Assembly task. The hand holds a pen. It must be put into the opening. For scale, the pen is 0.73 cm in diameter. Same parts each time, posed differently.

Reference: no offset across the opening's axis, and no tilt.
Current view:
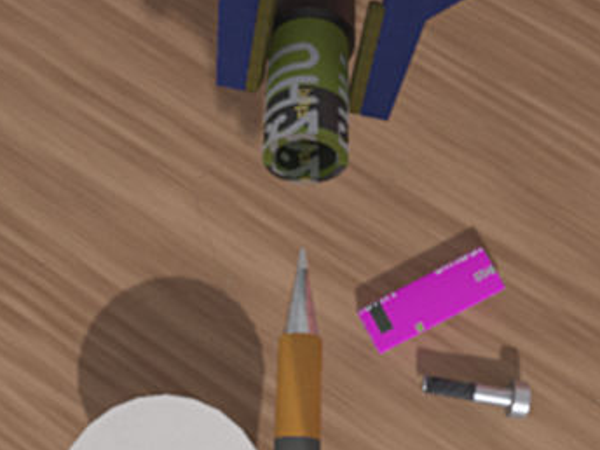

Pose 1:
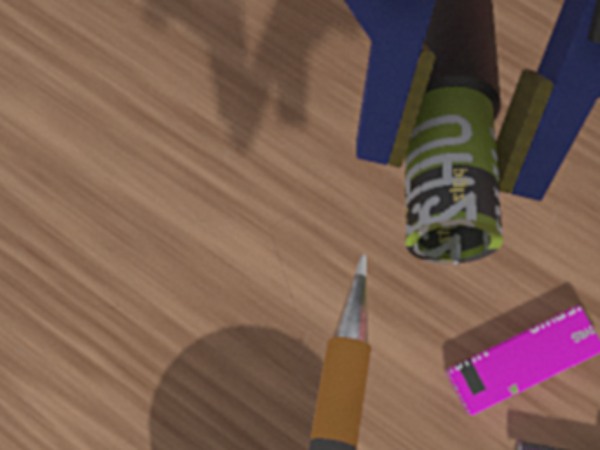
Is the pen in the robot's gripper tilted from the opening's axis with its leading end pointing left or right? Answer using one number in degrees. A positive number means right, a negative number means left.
7
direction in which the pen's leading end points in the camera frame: [0.19, -0.90, 0.39]

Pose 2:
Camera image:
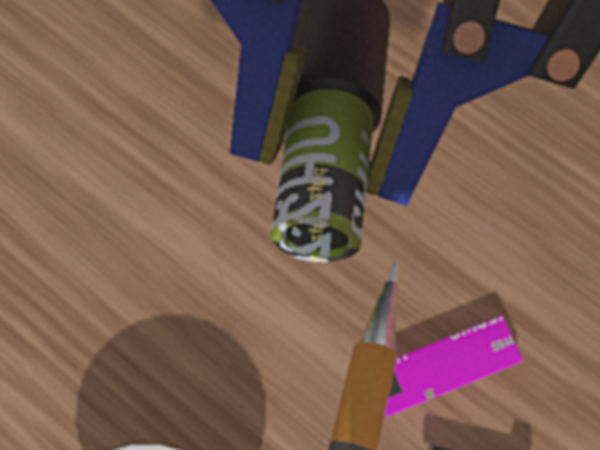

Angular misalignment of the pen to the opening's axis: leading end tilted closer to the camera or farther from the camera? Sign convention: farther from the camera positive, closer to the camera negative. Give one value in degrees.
1

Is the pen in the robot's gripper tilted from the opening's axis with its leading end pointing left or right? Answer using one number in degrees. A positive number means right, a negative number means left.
8
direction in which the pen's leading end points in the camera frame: [0.27, -0.88, 0.39]
